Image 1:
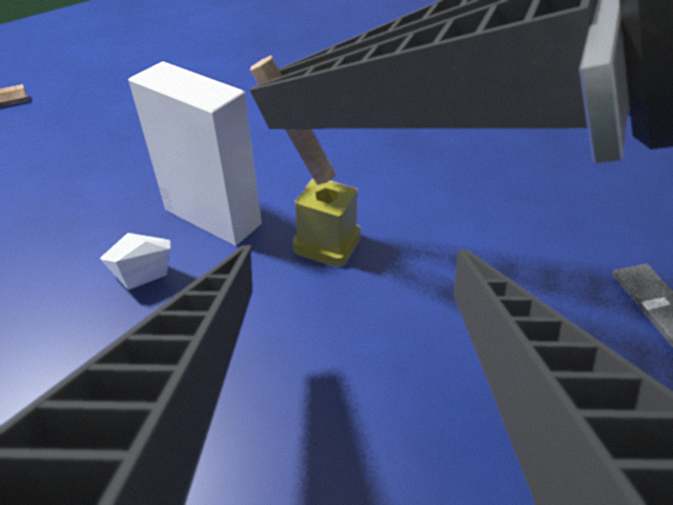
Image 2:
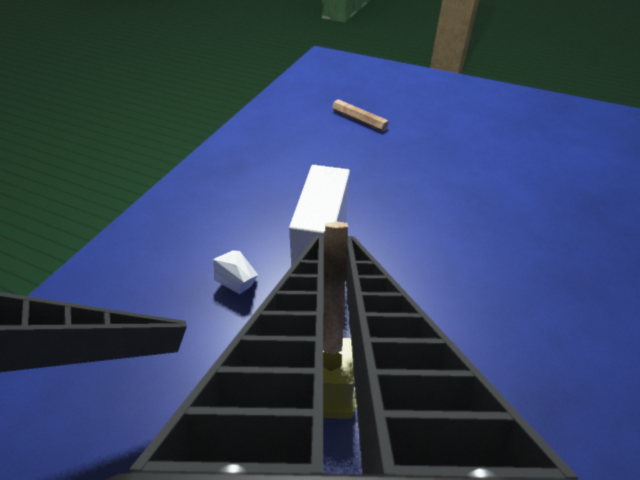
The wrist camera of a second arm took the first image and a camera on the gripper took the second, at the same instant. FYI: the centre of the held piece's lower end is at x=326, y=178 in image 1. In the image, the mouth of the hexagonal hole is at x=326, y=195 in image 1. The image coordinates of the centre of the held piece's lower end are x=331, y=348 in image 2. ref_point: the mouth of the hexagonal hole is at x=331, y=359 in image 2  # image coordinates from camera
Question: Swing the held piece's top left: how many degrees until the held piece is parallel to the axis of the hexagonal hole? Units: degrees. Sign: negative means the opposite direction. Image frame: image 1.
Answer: -27.1
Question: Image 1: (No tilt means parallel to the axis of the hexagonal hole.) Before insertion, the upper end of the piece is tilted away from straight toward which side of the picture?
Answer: Left
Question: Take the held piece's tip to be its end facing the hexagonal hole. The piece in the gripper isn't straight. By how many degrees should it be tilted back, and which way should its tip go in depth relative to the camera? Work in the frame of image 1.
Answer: 14.6°, tip away from the camera
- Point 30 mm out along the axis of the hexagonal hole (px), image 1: x=326, y=136
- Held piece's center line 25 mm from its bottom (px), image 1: x=297, y=127
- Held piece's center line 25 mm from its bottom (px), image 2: x=333, y=292
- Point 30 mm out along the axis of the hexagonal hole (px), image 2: x=333, y=319
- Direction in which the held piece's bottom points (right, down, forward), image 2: [-0.03, 0.97, 0.25]
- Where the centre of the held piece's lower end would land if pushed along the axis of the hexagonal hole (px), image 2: x=330, y=359
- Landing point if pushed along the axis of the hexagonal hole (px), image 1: x=326, y=195
